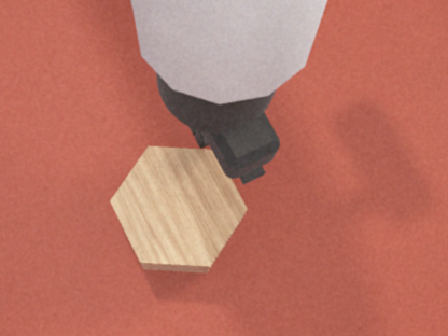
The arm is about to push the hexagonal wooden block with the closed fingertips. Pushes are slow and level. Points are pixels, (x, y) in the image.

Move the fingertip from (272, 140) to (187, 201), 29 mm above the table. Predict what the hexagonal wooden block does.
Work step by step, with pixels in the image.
In the image, it goes mostly left.
The center of mass is at (178, 211).
The push's line passes through the center of mass.
Pushing left, through the center of mass, slides it with almost no turn.
Answer: It slides along with almost no turn.
